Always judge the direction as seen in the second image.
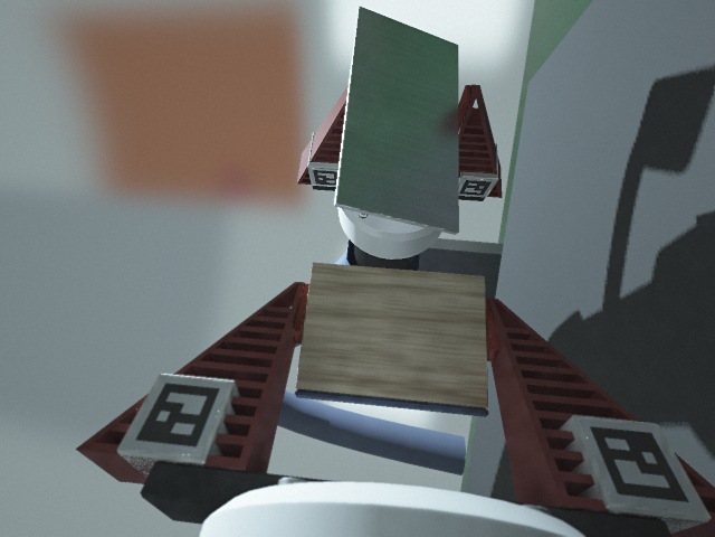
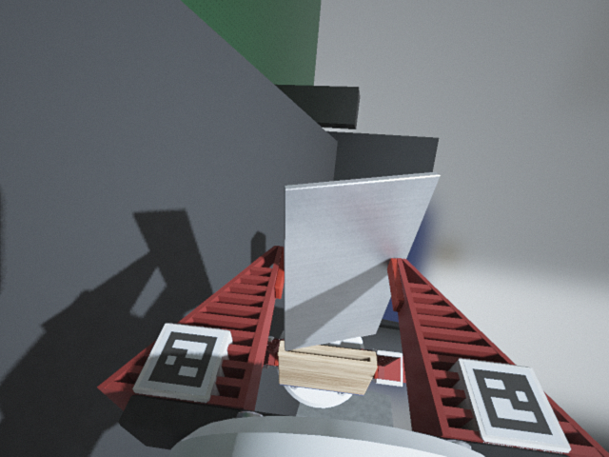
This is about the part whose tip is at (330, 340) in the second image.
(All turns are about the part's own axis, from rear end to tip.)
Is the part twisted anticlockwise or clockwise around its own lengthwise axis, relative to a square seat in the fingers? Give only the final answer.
anticlockwise
